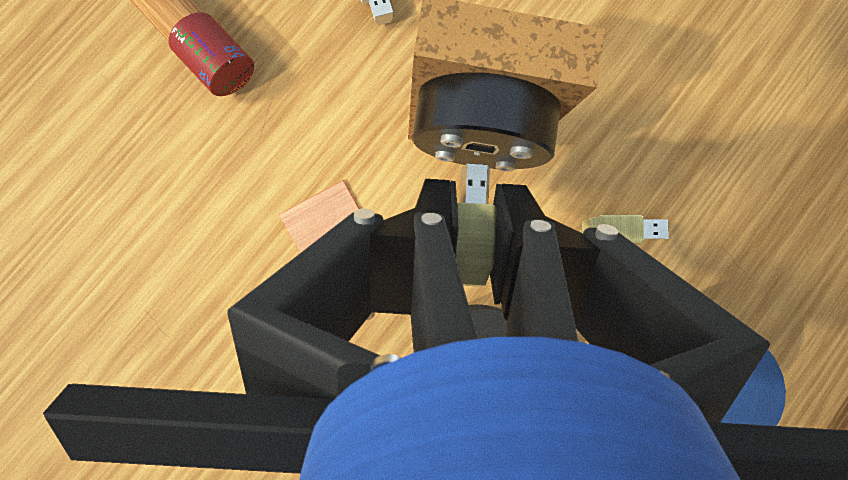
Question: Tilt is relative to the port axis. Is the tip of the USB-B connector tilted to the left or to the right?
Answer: The tip is tilted to the left.

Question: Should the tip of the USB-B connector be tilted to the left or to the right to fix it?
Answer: The tip should be tilted to the right.

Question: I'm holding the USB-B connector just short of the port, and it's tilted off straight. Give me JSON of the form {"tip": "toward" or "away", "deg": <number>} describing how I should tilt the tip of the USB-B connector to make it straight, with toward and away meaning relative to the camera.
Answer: {"tip": "toward", "deg": 5}

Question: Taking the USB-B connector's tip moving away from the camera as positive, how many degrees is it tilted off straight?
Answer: 5°

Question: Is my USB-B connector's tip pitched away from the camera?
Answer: Yes.

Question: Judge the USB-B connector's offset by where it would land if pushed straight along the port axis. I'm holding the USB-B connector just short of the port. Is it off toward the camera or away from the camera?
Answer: It's off toward the camera.

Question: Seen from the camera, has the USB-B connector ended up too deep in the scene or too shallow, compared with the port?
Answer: Too shallow

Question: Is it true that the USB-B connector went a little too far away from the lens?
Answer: No

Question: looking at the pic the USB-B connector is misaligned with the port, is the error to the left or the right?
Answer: to the left
